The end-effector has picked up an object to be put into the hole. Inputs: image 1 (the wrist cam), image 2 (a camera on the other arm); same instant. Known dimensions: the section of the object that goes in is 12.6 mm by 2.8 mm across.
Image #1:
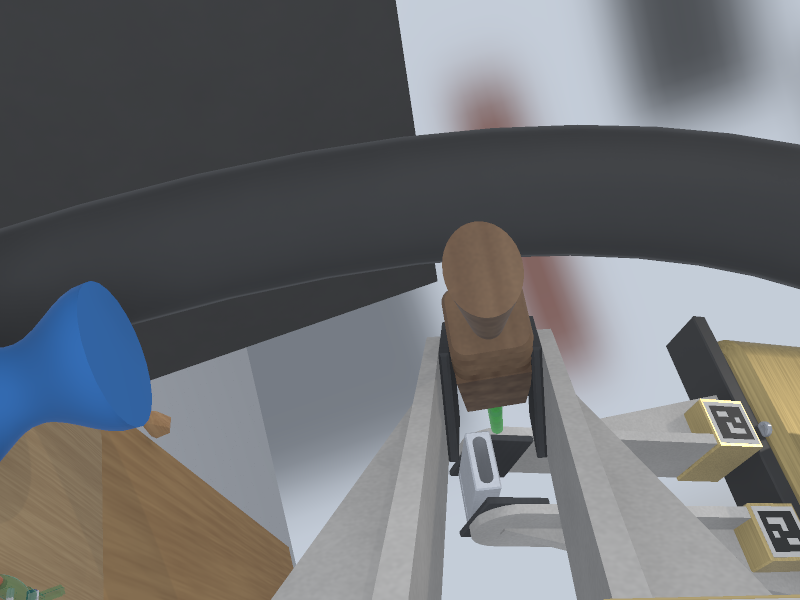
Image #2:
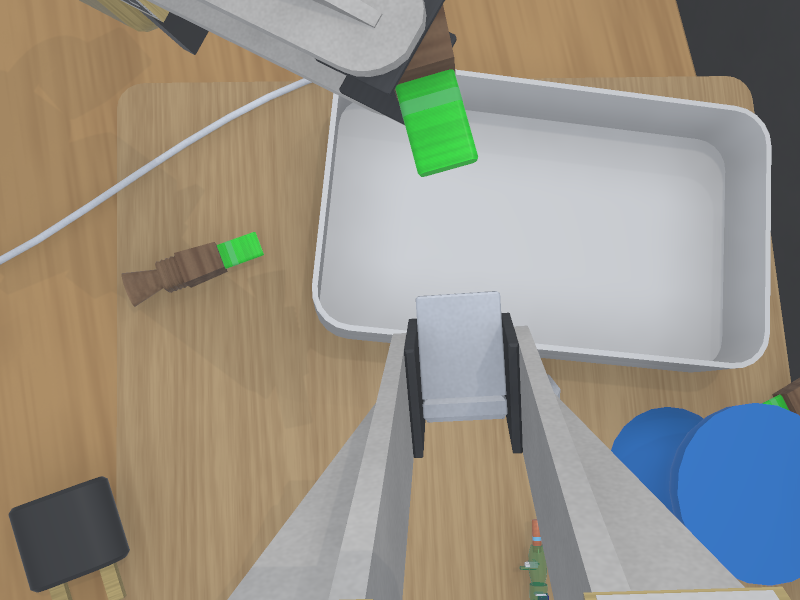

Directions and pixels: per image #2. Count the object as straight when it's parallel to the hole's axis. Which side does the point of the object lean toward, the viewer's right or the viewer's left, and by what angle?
The viewer's right, 11°
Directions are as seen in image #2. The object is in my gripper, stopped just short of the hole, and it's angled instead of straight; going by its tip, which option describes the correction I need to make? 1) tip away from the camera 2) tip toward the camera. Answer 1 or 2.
1
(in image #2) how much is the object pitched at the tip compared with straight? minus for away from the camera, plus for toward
+10°
